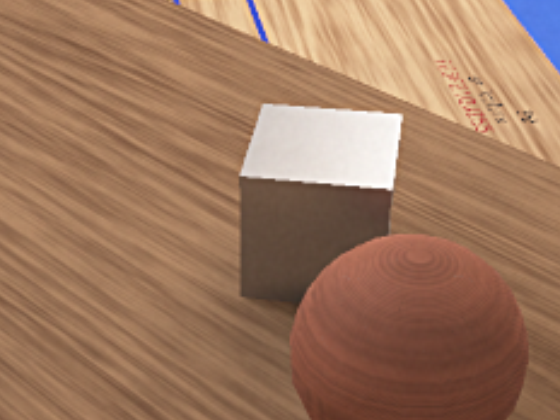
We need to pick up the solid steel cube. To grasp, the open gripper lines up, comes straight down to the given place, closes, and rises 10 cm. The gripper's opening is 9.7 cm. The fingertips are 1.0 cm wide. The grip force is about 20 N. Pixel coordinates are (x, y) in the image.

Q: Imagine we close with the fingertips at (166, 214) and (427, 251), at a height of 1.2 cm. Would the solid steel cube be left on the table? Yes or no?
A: No
